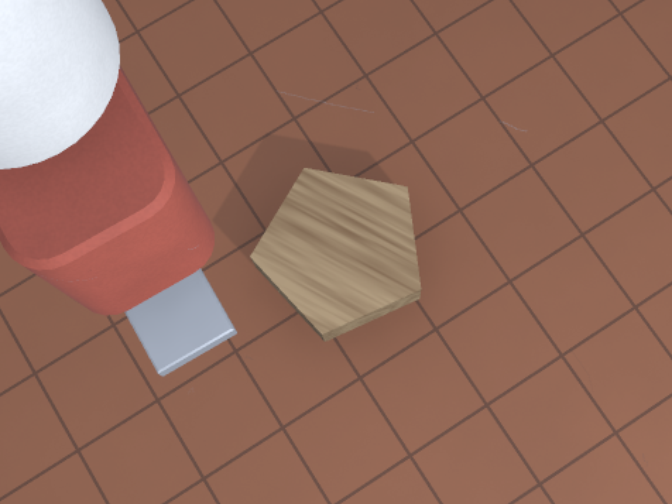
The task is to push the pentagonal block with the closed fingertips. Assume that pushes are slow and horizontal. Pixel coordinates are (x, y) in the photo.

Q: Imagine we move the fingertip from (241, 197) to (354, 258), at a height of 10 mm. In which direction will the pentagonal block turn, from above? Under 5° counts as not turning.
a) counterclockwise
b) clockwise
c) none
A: c
